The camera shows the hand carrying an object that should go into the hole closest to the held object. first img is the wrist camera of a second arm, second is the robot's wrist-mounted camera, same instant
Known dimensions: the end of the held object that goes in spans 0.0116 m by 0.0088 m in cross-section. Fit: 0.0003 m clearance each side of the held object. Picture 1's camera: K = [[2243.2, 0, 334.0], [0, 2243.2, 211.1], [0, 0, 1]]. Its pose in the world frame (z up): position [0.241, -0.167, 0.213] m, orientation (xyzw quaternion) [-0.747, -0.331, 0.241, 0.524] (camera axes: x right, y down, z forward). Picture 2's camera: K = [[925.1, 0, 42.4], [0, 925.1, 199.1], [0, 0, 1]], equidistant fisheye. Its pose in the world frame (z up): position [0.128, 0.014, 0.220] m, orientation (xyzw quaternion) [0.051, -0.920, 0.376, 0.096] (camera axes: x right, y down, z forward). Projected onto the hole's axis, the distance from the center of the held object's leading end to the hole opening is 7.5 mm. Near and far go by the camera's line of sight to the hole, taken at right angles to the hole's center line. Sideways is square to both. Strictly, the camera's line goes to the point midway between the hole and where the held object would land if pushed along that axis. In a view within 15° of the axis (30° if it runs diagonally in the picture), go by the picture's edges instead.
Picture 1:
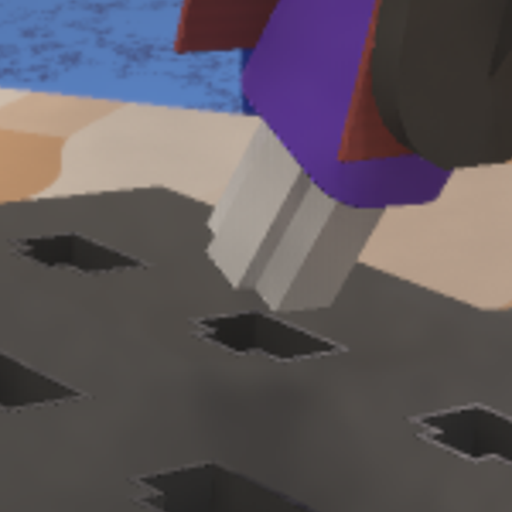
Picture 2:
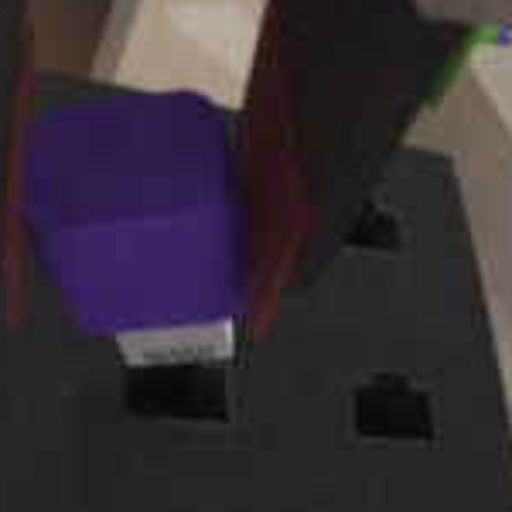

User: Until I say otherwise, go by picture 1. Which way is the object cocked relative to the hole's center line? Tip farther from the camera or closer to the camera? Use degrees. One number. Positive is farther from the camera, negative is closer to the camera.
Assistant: 21
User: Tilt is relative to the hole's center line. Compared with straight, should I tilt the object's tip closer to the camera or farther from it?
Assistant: Closer to the camera.
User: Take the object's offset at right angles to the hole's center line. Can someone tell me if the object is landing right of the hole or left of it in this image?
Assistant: It's landing left of it.
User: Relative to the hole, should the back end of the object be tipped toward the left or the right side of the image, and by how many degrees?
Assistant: Toward the left side, 19 degrees
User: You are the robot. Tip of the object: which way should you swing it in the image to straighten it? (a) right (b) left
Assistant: a
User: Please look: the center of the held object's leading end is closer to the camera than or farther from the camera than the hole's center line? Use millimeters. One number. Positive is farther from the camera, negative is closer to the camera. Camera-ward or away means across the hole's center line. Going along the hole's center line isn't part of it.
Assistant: -3.9
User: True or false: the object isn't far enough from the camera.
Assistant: True
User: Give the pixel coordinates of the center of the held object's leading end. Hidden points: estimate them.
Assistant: x=267, y=267
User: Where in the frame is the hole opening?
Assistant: x=268, y=335
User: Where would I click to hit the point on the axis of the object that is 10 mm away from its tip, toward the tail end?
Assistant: x=313, y=183
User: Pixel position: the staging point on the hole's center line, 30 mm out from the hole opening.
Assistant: x=298, y=13
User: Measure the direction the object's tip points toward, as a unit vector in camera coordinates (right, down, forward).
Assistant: [-0.42, 0.74, 0.52]
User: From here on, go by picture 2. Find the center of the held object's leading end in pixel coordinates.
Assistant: x=180, y=336
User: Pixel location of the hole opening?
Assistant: x=179, y=390
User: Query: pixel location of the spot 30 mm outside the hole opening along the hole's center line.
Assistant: x=285, y=258
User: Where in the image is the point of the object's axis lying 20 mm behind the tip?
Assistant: x=149, y=244
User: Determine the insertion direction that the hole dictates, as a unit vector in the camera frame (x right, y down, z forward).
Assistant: [-0.21, 0.57, 0.79]
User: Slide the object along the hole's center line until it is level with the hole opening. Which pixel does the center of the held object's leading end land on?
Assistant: x=159, y=364
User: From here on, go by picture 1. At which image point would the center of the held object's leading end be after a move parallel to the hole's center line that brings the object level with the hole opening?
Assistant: x=259, y=347
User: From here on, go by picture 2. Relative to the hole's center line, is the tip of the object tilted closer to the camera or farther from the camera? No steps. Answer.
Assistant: farther
